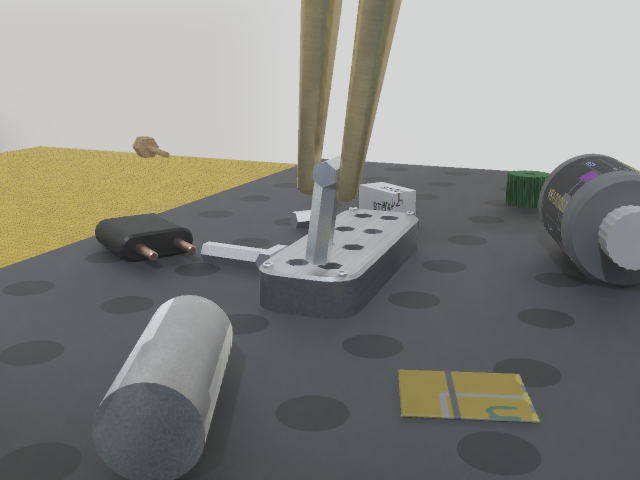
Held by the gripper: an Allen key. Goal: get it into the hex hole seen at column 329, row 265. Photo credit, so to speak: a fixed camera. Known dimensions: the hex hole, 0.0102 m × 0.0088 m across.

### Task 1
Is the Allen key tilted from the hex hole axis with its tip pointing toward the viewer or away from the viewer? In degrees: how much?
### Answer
3 deg away

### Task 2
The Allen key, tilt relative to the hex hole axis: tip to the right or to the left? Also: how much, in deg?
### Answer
7 deg left

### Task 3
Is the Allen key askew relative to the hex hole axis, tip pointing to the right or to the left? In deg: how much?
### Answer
7 deg left

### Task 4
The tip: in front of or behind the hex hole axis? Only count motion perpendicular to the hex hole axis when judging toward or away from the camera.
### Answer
in front
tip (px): (317, 261)
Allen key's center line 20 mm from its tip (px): (323, 211)
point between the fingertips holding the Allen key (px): (326, 197)
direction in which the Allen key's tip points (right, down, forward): [-0.11, 0.95, 0.30]
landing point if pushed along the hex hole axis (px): (317, 268)
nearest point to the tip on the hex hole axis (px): (330, 259)
